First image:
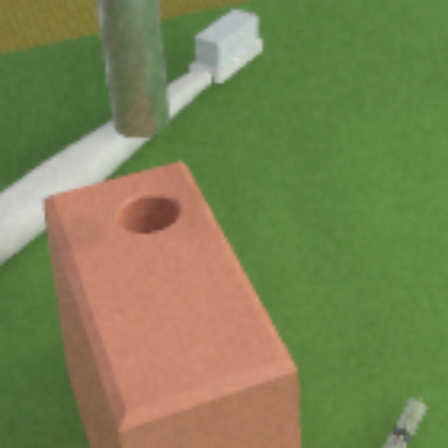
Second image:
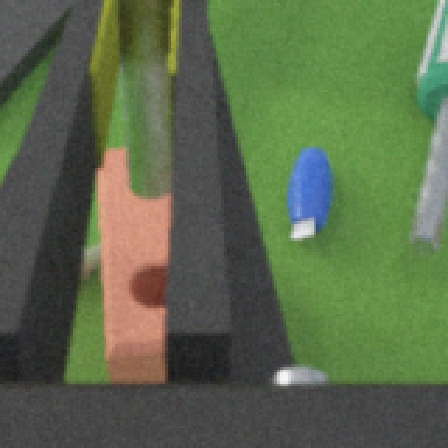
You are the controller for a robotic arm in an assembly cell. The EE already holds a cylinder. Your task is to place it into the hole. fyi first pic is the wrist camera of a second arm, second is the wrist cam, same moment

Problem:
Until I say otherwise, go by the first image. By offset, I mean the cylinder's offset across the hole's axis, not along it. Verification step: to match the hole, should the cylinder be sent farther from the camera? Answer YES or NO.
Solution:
YES
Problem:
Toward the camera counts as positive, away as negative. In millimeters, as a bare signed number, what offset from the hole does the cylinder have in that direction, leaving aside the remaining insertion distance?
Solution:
5.2
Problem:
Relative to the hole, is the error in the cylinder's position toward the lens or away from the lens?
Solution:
Toward the lens
